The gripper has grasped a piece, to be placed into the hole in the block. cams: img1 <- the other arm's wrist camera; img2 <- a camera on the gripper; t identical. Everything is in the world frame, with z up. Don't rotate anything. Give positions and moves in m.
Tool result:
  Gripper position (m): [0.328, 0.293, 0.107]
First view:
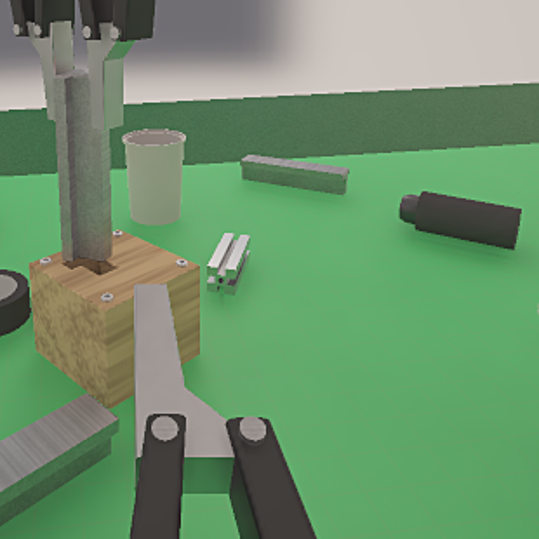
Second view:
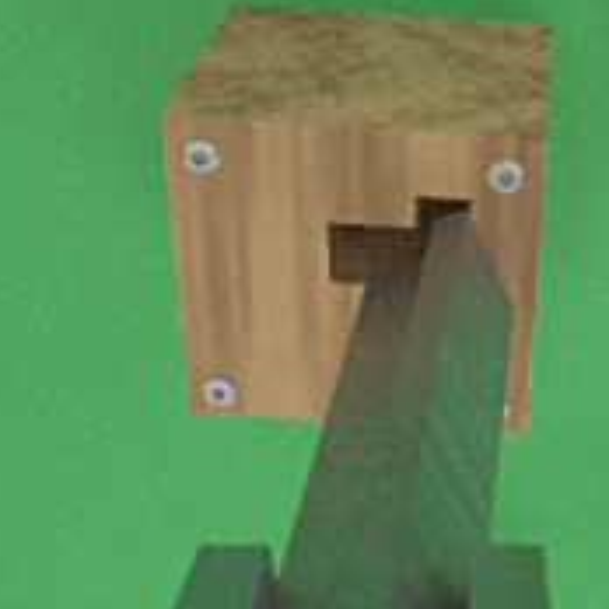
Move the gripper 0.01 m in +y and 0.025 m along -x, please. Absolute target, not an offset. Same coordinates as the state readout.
[0.303, 0.303, 0.107]

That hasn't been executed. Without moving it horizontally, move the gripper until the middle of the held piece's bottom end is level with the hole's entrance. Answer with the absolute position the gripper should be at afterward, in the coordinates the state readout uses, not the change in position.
[0.328, 0.293, 0.107]
